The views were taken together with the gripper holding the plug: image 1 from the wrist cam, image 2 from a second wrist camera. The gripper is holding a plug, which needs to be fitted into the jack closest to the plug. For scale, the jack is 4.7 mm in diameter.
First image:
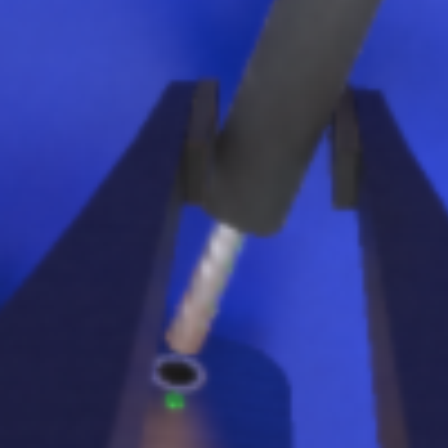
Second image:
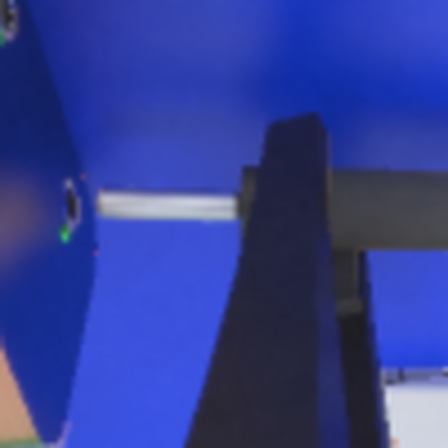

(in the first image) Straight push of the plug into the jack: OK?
No. Tilt the plug's back end 11° left, pivoting on its tip. Then guide it straight in.
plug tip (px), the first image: (181,345)
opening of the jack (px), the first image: (177,373)
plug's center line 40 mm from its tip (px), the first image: (315,29)
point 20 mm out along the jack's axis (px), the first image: (207,215)
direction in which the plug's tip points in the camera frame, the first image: [-0.37, 0.90, 0.23]
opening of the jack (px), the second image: (70,204)
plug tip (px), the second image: (98,201)
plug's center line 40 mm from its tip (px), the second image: (412,210)
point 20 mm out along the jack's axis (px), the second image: (225,186)
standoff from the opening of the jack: 4 mm
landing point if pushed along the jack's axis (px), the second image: (69,205)
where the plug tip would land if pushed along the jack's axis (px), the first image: (175,374)
